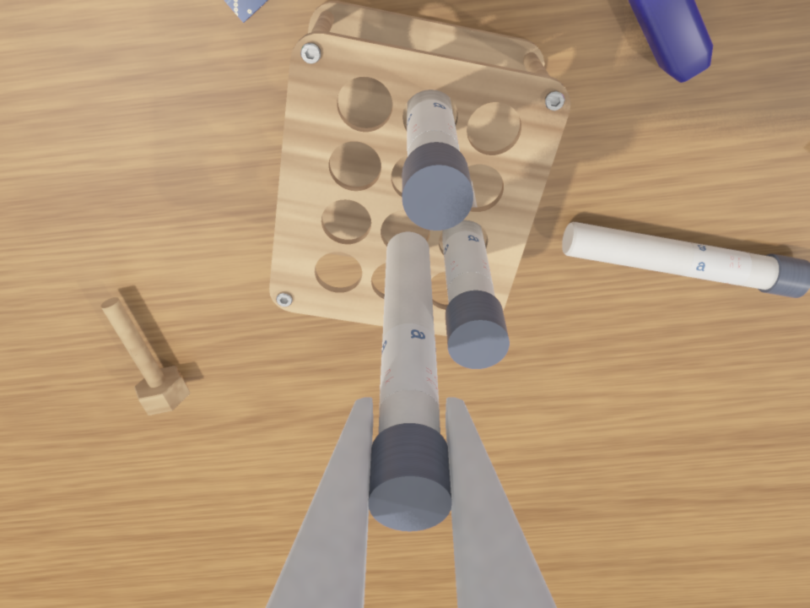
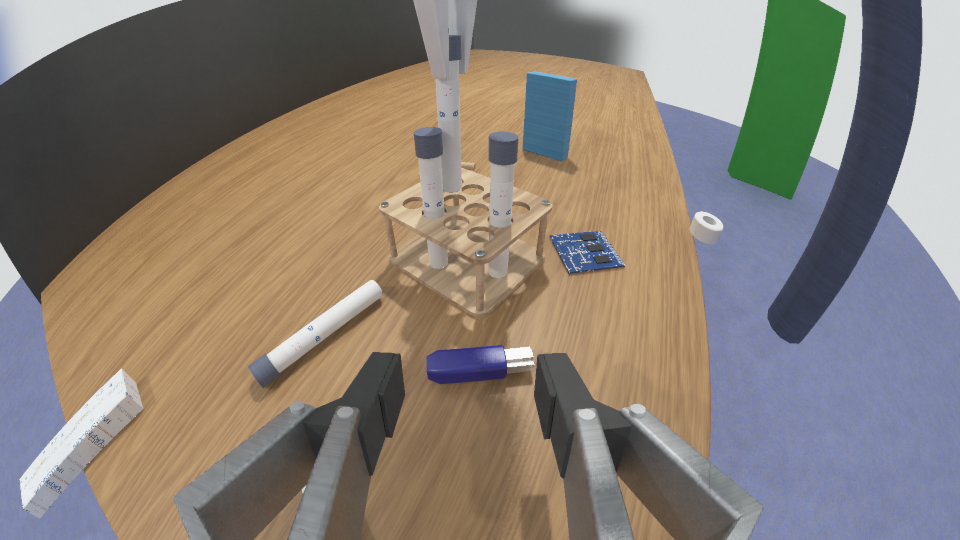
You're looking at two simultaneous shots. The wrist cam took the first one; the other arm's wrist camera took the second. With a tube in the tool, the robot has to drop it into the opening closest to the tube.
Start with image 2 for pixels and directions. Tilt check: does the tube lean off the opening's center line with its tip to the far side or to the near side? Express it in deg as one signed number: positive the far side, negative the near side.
0

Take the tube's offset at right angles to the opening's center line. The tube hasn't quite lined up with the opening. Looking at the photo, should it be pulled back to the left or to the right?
It should be pulled back to the right.

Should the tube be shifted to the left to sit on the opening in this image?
No
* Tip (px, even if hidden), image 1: (408, 249)
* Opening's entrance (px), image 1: (405, 232)
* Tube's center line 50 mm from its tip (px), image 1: (408, 348)
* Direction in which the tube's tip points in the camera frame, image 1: [0.00, -0.56, 0.83]
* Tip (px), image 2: (451, 188)
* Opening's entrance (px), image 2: (454, 200)
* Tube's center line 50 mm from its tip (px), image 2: (448, 115)
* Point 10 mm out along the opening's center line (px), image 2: (453, 187)
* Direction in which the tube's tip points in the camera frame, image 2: [0.00, 0.74, 0.67]
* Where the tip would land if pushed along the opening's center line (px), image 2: (452, 200)
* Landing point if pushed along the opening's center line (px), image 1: (407, 235)
